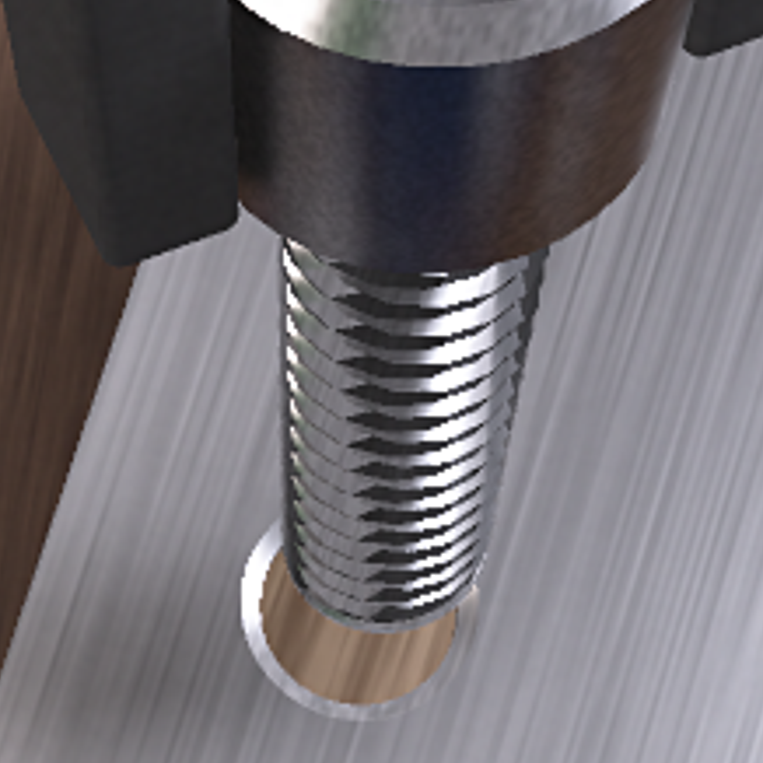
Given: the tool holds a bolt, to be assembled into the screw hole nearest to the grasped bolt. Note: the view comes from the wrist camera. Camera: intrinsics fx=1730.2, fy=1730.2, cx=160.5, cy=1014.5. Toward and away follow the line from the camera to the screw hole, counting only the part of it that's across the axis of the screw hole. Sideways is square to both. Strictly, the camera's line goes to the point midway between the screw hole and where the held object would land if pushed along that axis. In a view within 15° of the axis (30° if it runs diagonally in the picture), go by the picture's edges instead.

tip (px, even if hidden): (384, 547)
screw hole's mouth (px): (360, 604)
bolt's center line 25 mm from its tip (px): (399, 381)
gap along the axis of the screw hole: 15.8 mm
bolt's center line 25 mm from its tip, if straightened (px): (431, 435)
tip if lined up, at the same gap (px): (383, 549)
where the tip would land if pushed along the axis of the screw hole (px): (360, 602)
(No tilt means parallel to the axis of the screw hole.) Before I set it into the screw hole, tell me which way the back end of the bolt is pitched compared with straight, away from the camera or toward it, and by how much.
Away from the camera by 8°
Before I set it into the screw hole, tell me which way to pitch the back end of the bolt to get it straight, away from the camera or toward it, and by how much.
Toward the camera by 8°
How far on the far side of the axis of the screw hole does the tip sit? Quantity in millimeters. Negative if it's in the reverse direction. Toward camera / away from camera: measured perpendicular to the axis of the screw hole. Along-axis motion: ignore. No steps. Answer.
0.3
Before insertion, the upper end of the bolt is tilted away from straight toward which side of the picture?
Left
